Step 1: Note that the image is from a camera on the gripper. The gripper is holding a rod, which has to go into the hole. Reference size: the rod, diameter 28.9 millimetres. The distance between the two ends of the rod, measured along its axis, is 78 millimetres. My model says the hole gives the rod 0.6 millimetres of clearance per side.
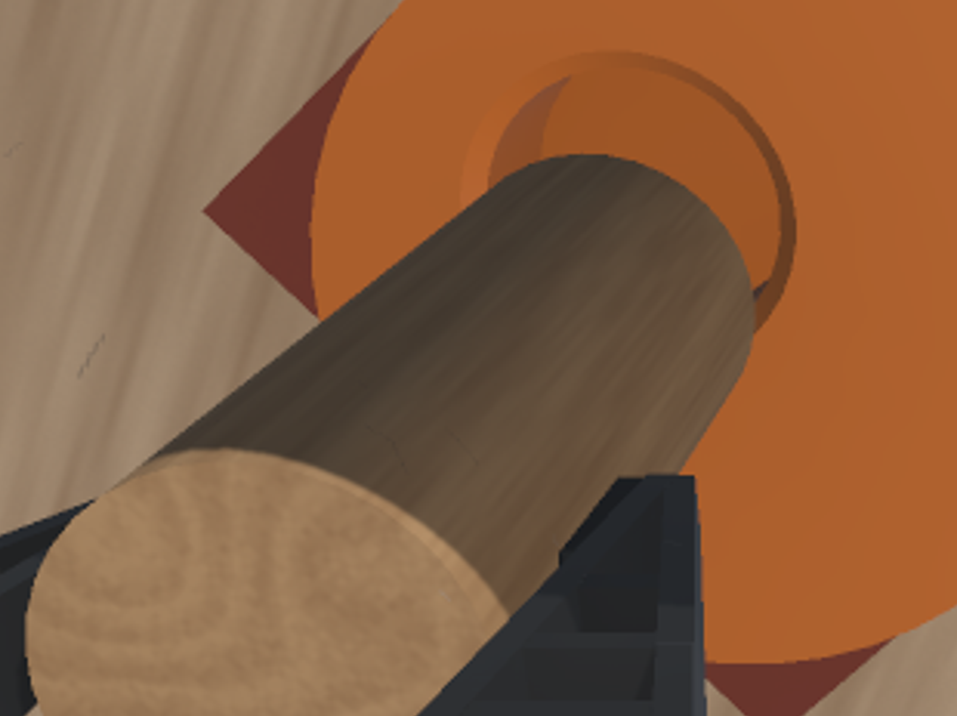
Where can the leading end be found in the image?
(602, 303)
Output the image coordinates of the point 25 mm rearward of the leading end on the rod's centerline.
(523, 392)
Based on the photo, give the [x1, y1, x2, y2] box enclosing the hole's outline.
[480, 71, 775, 359]
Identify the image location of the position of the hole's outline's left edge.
(481, 218)
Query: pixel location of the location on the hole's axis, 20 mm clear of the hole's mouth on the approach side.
(571, 271)
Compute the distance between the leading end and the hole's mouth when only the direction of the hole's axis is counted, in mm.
17.4 mm
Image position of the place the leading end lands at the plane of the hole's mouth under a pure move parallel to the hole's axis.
(649, 256)
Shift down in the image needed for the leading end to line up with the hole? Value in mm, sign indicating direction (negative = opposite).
-3.9
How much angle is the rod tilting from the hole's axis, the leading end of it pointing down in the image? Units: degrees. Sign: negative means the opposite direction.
-1
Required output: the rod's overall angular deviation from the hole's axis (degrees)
1 deg
